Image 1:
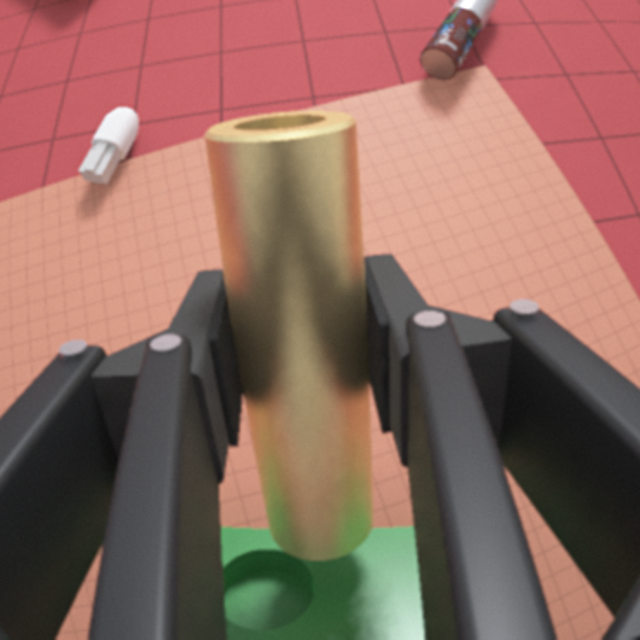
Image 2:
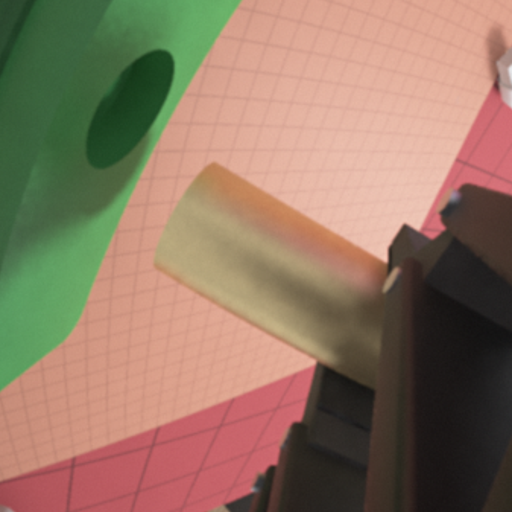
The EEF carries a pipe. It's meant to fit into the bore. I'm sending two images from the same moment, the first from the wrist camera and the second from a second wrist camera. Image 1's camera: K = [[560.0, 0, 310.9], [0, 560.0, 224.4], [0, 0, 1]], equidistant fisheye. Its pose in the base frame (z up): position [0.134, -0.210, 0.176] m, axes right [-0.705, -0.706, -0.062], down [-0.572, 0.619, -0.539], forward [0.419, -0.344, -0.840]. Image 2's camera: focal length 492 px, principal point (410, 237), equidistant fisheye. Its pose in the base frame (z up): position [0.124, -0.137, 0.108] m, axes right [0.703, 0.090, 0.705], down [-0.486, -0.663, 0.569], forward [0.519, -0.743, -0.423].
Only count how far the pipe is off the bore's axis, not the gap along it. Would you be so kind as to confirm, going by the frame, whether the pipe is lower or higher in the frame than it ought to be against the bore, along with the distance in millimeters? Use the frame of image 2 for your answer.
Lower, 11 mm

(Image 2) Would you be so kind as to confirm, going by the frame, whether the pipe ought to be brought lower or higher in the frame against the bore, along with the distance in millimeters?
Higher, 11 mm

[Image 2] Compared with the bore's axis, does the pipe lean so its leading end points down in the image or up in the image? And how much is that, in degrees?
down, 3°

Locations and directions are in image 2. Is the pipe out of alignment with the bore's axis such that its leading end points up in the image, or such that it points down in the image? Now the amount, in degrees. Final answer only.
down, 3°

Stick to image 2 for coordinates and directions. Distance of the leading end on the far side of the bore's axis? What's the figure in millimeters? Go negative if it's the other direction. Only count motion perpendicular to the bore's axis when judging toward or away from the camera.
14

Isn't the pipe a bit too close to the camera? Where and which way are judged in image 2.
No

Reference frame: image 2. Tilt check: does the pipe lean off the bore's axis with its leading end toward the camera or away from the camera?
toward

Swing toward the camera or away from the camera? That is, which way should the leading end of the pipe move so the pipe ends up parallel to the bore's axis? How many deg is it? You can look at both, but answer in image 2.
away, 2°

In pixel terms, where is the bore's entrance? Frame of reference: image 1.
(263, 587)

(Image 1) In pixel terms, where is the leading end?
(320, 520)

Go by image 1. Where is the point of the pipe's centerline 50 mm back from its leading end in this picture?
(302, 352)

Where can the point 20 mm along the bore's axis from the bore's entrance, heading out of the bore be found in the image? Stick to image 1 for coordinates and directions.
(254, 545)

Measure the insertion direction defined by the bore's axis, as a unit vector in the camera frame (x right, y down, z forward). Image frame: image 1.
[0.05, 0.92, 0.38]

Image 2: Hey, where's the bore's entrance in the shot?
(132, 110)

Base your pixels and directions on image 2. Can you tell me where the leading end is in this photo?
(185, 215)

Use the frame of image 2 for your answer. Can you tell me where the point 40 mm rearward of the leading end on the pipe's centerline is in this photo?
(349, 309)

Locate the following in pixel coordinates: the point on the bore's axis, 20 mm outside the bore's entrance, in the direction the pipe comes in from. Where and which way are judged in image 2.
(212, 165)

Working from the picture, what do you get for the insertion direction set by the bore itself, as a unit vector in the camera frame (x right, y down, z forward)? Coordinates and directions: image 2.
[-0.83, -0.54, -0.16]

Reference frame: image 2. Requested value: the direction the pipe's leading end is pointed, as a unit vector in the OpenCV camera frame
[-0.84, -0.50, -0.21]

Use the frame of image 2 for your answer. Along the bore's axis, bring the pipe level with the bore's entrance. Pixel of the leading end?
(124, 172)

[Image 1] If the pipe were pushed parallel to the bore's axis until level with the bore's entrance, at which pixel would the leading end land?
(323, 557)
